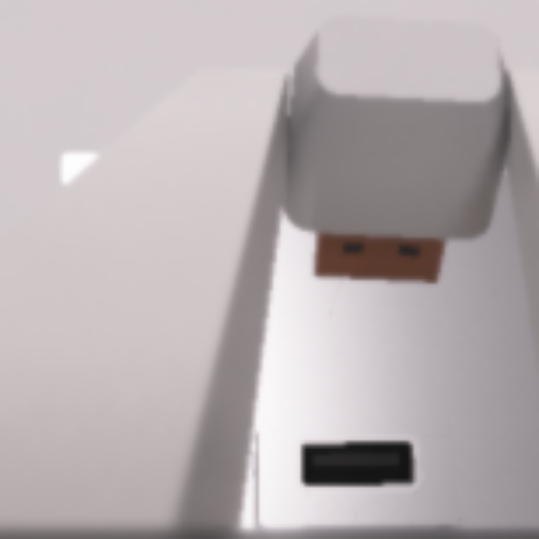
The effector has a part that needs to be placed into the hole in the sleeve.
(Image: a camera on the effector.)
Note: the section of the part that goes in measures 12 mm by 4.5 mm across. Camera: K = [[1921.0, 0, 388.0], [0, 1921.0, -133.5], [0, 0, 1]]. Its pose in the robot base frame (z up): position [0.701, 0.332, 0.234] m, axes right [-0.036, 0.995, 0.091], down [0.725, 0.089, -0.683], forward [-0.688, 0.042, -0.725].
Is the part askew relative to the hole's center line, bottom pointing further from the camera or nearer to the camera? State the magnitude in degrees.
0°

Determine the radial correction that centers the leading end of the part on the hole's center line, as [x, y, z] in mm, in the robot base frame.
[1.0, 1.5, 0.0]

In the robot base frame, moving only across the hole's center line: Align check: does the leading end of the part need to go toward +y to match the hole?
yes

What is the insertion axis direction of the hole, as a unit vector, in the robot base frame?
[0.00, 0.00, -1.00]

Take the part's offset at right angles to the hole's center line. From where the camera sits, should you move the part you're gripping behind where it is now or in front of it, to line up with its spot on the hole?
In front

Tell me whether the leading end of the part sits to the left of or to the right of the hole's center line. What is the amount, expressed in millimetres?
left, 2 mm

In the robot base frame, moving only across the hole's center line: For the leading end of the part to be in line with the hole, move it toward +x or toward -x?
+x

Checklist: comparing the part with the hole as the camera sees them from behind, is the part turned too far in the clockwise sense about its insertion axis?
Yes

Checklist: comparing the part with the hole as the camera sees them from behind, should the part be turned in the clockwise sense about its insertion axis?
No

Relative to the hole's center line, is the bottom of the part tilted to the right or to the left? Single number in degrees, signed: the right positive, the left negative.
0
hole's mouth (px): [357, 463]
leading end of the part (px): [375, 261]
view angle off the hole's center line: 26°
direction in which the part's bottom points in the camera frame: [-0.09, 0.68, 0.72]
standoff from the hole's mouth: 40 mm
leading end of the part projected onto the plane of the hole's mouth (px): [344, 454]
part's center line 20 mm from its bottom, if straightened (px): [395, 141]
